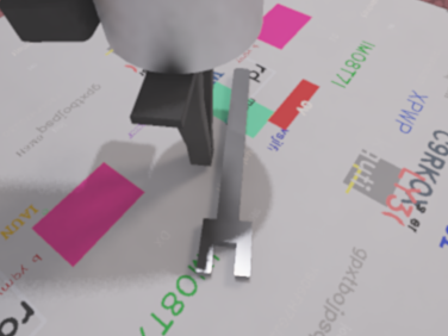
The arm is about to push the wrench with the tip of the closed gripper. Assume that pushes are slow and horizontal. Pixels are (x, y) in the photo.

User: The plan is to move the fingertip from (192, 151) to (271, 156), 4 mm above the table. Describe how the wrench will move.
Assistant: It slides, and turns clockwise by about 20° (seen from above).
